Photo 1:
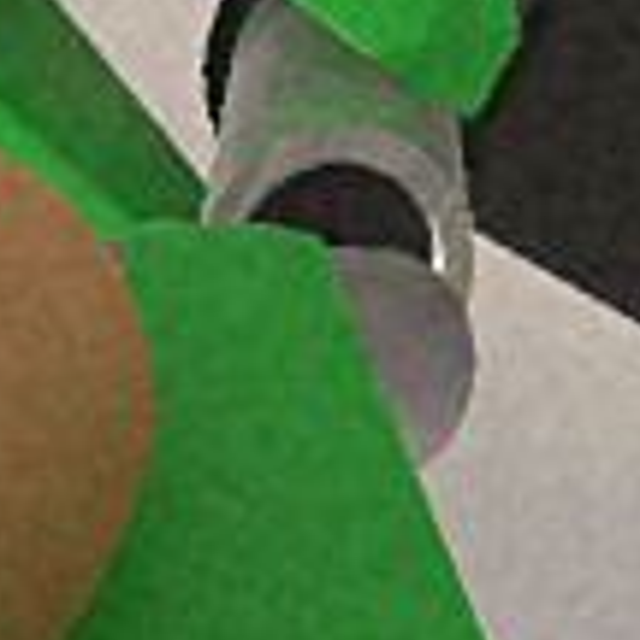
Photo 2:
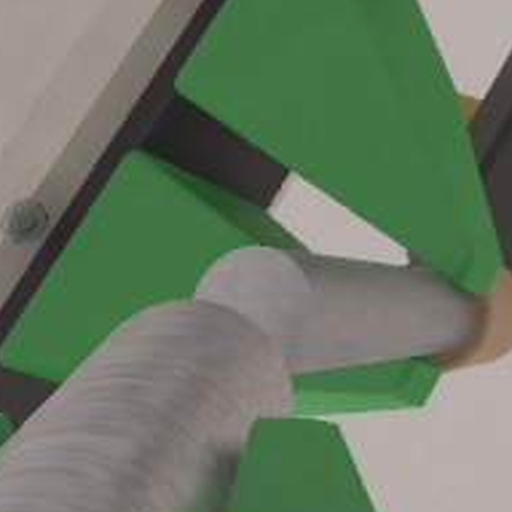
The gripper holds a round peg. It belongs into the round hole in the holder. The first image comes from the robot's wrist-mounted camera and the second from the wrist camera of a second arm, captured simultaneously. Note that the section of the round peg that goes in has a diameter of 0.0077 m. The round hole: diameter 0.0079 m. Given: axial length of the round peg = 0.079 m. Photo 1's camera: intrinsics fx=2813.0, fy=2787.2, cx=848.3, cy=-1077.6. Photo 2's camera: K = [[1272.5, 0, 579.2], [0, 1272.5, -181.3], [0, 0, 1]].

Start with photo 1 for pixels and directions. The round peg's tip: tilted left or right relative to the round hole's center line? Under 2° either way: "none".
right

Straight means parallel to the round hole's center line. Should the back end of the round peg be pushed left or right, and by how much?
Right, 10°

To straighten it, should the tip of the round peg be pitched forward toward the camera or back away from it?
The tip should be pitched forward toward the camera.

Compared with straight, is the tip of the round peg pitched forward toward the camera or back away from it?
The tip is pitched back away from the camera.

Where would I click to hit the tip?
[368, 367]

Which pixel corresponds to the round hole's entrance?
[334, 269]

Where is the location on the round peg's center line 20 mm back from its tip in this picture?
[247, 389]

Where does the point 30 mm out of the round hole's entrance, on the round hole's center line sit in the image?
[325, 578]

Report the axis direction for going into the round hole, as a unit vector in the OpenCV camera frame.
[-0.17, 0.17, 0.97]

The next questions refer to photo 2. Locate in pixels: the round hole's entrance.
[186, 407]

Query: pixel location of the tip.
[250, 311]

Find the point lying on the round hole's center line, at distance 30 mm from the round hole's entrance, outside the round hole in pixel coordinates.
[294, 249]

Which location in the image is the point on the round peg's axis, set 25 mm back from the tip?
[359, 311]

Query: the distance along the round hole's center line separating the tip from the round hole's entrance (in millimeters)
11.8 mm

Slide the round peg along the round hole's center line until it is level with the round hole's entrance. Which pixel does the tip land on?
[200, 385]

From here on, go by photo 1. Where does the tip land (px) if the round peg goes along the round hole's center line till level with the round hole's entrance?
[367, 267]
